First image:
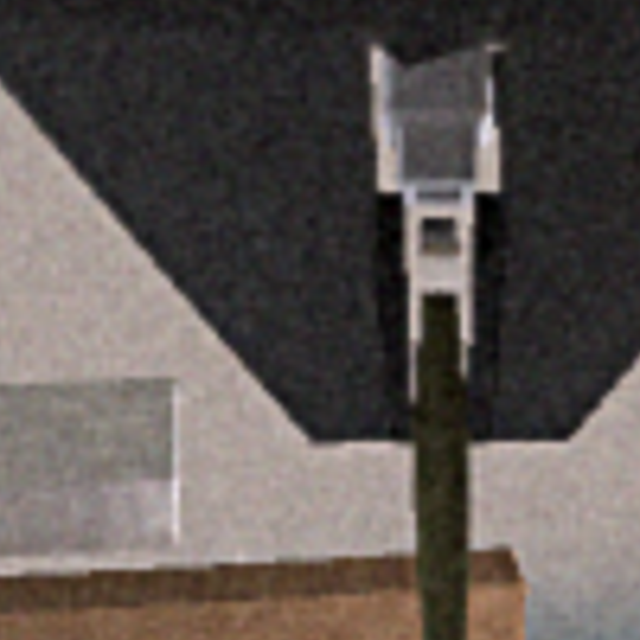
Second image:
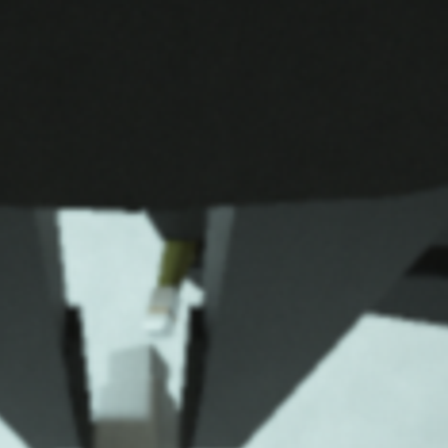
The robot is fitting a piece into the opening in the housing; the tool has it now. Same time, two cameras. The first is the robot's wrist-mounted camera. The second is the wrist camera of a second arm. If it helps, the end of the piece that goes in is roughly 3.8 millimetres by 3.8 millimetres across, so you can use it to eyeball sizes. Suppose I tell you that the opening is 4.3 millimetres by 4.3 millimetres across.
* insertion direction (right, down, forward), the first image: [-0.02, -0.98, 0.19]
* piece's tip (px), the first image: (438, 225)
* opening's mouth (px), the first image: (437, 195)
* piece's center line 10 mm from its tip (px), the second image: (169, 283)
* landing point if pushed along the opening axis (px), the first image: (438, 185)
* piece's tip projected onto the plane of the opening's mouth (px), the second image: (156, 356)
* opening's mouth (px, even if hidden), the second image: (139, 359)
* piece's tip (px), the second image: (157, 334)
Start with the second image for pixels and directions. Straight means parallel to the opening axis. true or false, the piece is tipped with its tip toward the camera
false
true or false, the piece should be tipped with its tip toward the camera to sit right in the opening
true
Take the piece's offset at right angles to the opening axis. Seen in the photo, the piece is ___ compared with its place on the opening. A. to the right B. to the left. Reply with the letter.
A
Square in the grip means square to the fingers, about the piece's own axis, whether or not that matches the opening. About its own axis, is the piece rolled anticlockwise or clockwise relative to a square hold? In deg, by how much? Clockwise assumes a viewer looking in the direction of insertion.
Can't tell exactly from this view: probably between 19° clockwise and 23° anticlockwise. A closer look or another angle would help.
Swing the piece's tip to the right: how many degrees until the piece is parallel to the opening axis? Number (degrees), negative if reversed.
11
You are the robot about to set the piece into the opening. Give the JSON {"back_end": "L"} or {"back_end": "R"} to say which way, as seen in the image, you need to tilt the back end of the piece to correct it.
{"back_end": "L"}
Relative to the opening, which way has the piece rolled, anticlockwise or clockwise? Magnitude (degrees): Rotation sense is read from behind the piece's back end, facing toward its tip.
Hard to tell from this view: somewhere between 6° clockwise and 36° anticlockwise. A closer look or another angle would help.
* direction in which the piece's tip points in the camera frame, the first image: [-0.03, -0.92, 0.39]
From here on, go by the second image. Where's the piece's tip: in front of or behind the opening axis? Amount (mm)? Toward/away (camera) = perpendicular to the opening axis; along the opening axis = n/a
1 mm in front
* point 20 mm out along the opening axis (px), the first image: (439, 396)
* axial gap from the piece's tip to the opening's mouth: 4 mm
